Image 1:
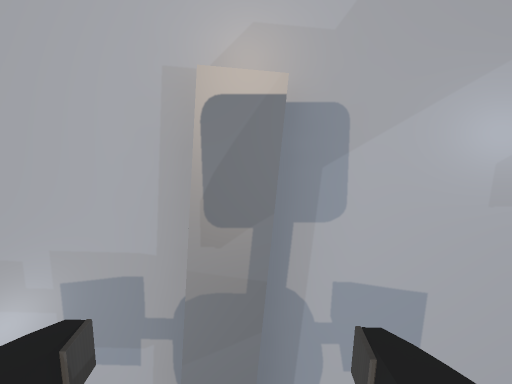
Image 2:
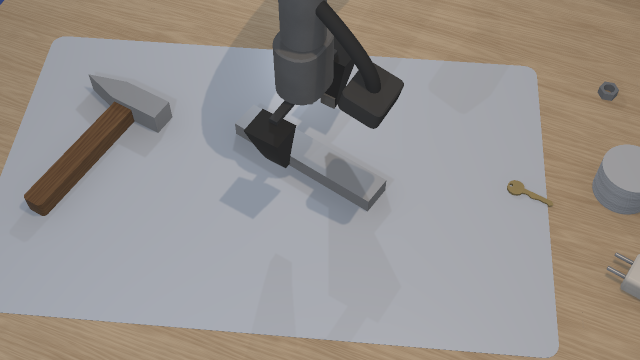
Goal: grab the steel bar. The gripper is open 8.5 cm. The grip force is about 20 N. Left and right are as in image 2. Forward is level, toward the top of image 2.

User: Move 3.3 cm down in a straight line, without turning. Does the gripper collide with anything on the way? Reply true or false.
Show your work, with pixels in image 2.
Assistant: Path of the gripper's tip: (305, 132) to (306, 151)
Height above the table: 5.2 cm to 1.9 cm
Nothing is in the way.
Answer: false
